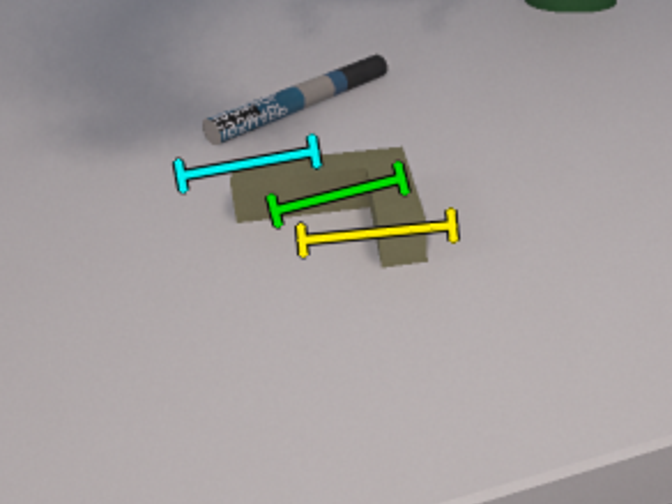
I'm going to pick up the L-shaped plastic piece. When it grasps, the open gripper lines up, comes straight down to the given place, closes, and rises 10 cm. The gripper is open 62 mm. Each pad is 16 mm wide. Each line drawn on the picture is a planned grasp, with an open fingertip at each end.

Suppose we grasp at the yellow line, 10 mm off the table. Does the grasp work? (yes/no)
yes
